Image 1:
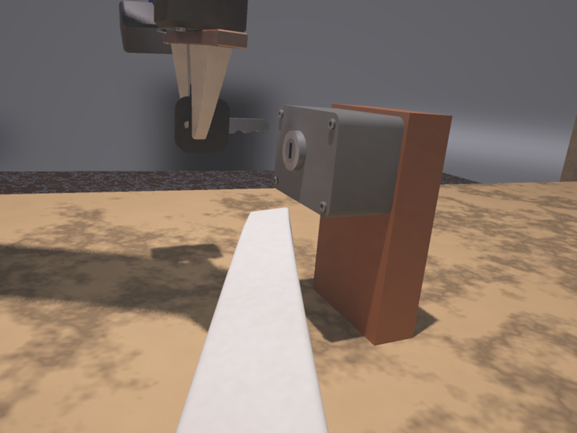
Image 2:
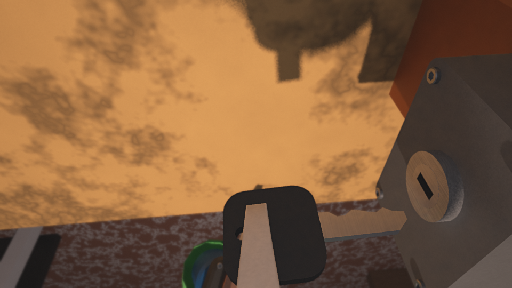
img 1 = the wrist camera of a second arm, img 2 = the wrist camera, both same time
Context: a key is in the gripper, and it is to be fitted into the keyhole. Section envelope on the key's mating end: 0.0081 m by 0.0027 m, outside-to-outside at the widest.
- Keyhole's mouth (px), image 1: [290, 150]
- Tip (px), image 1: [267, 126]
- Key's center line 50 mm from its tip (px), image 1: [178, 124]
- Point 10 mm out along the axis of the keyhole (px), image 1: [274, 150]
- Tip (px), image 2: [404, 217]
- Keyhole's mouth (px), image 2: [424, 186]
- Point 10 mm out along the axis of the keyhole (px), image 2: [394, 188]
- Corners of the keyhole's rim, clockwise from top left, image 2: [420, 171], [433, 194], [429, 200], [416, 178]
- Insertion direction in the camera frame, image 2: [1.00, -0.07, 0.04]
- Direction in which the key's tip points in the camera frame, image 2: [0.99, -0.12, -0.03]
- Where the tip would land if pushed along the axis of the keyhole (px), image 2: [450, 213]
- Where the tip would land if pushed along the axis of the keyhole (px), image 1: [289, 127]
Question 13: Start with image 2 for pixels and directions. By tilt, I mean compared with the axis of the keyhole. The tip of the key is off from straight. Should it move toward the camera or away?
away
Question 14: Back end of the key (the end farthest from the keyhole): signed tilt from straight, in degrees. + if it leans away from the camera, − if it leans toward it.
4.7°
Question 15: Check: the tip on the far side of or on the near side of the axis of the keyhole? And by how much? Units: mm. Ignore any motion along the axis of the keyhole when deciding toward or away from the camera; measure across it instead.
Near side, 10 mm
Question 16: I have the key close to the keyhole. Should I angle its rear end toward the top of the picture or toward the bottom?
Top
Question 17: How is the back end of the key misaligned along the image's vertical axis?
Tilted down
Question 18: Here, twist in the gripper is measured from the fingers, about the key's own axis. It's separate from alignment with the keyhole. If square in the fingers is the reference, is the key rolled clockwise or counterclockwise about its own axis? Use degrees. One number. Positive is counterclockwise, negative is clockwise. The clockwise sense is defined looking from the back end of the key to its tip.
0.0
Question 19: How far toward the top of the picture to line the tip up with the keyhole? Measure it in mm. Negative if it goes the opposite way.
9
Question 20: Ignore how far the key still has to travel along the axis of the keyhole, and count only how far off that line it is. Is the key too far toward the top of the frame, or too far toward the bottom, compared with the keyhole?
Too far toward the bottom
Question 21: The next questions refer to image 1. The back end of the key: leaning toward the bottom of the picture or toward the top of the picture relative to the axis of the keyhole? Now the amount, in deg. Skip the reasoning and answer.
Down, 1.1 degrees
